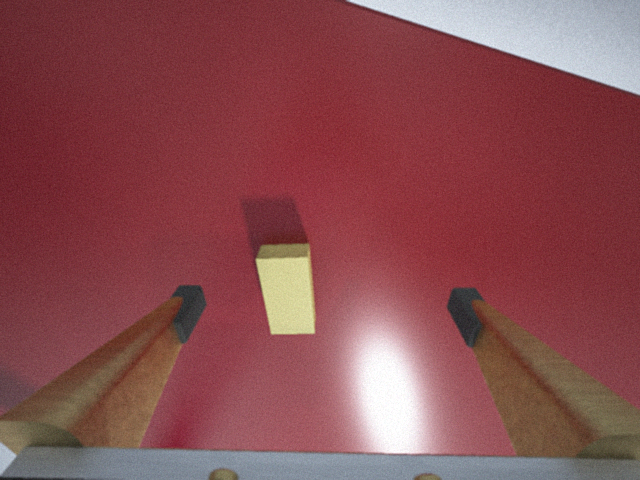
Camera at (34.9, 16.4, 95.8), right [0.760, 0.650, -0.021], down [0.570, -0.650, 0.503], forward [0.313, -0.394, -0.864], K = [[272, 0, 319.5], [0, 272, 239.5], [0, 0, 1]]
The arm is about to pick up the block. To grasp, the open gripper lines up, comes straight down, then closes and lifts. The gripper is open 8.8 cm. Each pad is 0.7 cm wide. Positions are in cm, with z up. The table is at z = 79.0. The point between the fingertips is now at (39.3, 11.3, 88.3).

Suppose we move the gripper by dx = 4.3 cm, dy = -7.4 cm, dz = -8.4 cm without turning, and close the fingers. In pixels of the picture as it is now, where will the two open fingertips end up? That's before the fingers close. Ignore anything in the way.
(249, 304) and (361, 306)

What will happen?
It's held firmly, and lifts cleanly.

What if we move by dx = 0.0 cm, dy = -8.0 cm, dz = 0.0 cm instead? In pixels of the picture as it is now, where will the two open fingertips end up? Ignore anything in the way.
(124, 389) and (307, 392)

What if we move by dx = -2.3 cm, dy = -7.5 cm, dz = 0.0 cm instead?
(77, 364) and (273, 367)

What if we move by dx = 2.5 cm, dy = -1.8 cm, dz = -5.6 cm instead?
(263, 270) and (412, 271)

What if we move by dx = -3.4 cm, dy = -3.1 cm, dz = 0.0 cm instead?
(81, 295) and (318, 298)

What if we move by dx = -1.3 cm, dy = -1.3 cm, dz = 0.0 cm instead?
(157, 298) and (396, 300)

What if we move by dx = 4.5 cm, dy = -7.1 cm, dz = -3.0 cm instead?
(233, 364) and (376, 366)

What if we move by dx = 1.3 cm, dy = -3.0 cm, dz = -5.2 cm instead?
(233, 274) and (384, 276)

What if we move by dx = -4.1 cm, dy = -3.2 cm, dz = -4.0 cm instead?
(131, 235) and (309, 236)
